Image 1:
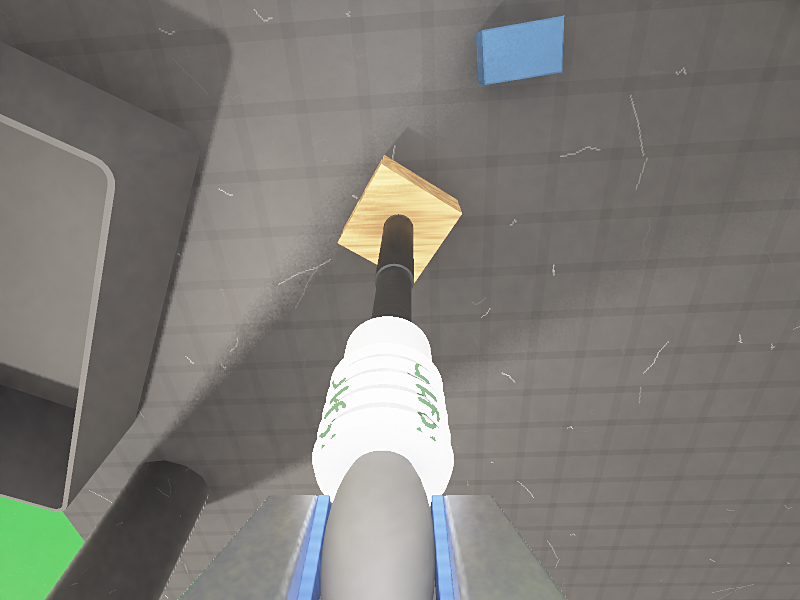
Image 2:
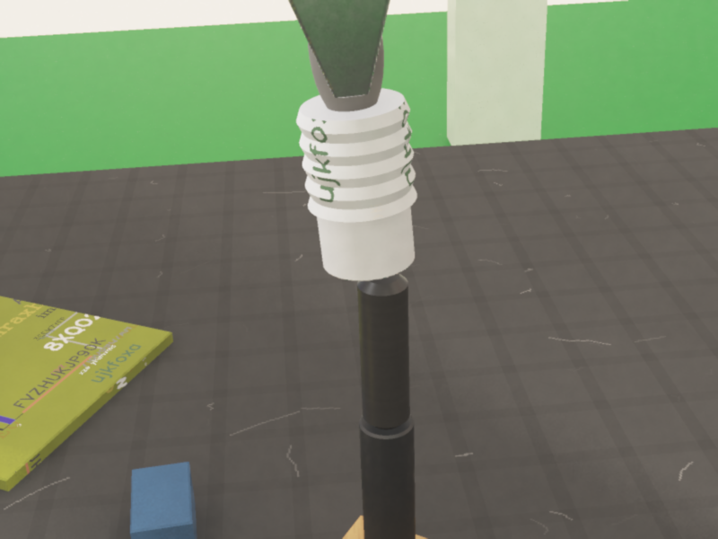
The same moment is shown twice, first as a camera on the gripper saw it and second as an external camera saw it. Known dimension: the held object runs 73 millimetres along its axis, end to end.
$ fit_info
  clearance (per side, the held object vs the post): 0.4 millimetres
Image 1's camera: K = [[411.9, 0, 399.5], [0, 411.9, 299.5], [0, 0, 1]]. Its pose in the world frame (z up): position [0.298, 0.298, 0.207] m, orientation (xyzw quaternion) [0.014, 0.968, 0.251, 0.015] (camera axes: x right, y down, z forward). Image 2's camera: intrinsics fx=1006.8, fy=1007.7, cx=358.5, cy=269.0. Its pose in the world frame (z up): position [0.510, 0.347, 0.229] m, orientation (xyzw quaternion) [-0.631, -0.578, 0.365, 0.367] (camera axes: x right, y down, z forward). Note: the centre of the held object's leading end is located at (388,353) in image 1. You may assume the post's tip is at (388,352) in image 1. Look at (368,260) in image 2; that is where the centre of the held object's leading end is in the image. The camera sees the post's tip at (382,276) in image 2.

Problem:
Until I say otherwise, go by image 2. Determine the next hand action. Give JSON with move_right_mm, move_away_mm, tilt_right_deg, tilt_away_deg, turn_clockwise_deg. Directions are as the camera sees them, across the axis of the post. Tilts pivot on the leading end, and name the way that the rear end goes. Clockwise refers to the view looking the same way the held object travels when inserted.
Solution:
{"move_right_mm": 3.0, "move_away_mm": 0.0, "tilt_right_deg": 4, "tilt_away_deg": -1, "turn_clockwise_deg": 0}
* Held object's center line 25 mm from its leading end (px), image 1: (385,423)
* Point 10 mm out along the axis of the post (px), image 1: (386,377)
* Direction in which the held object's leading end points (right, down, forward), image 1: [0.00, -0.43, 0.90]
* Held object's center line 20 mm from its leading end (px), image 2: (360,178)
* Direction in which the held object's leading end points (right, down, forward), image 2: [0.10, 0.89, 0.44]
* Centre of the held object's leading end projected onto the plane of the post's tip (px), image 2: (369,276)
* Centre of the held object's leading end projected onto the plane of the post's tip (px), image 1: (389,343)
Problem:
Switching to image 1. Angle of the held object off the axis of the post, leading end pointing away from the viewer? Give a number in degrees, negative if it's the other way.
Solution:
3.8
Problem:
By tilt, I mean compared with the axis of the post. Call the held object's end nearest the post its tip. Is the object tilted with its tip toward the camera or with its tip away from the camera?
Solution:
It's tilted 3.8° with its tip away from the camera.
